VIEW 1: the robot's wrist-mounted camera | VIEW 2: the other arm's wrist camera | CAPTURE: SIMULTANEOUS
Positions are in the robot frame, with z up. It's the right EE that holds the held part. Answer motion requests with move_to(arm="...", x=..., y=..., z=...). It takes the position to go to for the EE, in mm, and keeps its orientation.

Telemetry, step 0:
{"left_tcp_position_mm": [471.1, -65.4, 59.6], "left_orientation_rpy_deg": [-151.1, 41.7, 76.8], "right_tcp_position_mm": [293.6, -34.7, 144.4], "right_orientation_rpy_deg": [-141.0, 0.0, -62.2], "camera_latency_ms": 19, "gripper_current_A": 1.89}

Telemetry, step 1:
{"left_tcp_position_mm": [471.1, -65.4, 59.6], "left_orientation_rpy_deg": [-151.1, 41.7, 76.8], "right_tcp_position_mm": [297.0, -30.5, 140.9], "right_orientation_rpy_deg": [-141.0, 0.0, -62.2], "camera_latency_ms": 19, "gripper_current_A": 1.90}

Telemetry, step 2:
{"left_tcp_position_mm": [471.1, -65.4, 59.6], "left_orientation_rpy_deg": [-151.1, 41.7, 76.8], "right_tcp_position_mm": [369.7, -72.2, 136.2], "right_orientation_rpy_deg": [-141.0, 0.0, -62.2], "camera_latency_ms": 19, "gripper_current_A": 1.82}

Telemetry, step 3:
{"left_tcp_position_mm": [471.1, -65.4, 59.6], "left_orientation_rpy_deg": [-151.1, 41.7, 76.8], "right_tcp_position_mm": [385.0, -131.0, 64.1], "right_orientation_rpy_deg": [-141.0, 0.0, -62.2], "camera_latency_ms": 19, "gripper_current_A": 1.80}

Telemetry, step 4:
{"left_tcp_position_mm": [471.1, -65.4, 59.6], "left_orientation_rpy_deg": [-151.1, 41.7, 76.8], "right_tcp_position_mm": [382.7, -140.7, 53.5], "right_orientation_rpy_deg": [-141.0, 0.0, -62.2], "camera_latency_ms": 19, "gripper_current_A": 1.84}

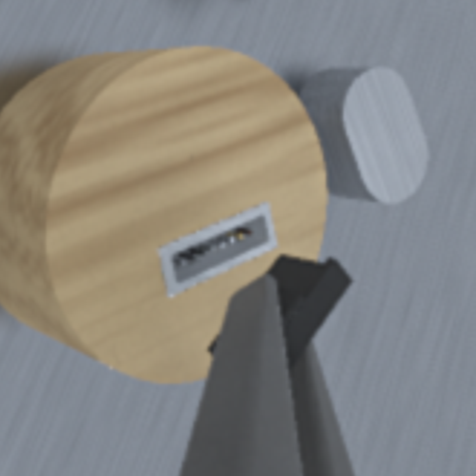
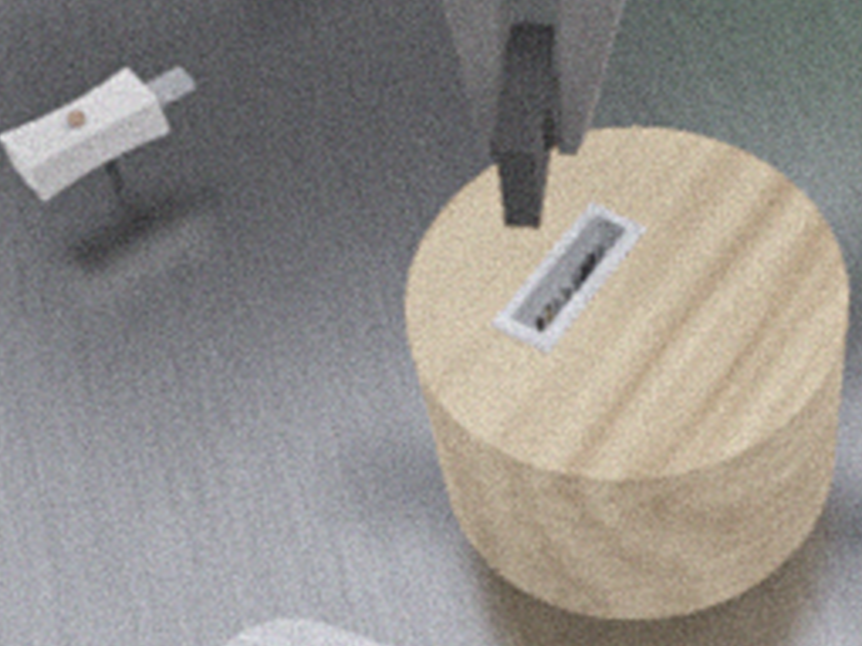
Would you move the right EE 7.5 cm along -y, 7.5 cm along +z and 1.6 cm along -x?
move_to(arm="right", x=366.7, y=-215.7, z=128.5)

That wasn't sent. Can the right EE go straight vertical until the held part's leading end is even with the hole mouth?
move_to(arm="right", x=382.7, y=-140.7, z=41.8)
